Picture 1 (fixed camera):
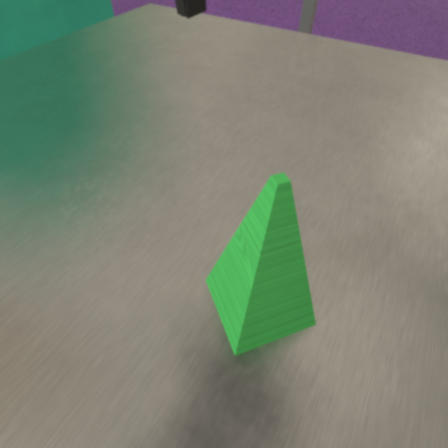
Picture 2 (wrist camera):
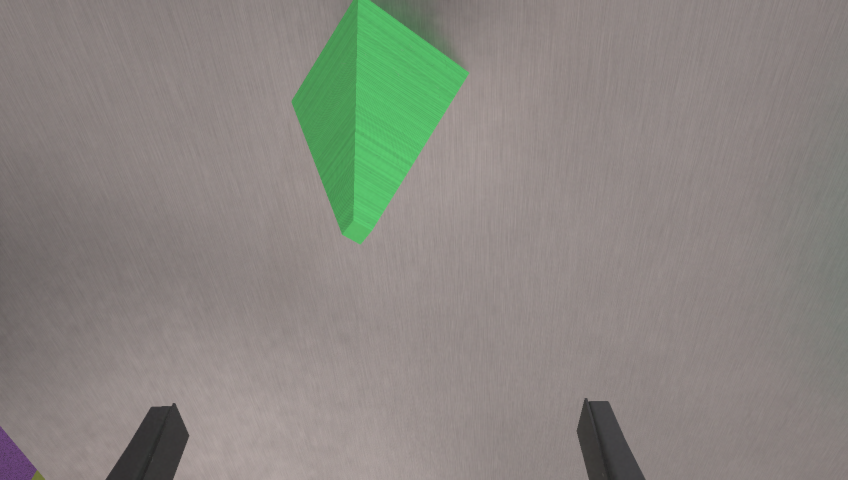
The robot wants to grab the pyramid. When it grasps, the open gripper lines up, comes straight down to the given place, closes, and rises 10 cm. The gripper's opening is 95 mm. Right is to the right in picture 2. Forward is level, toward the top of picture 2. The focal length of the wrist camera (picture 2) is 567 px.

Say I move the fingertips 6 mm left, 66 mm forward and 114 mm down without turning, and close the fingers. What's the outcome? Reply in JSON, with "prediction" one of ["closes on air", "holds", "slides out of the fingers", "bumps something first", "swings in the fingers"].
{"prediction": "closes on air"}
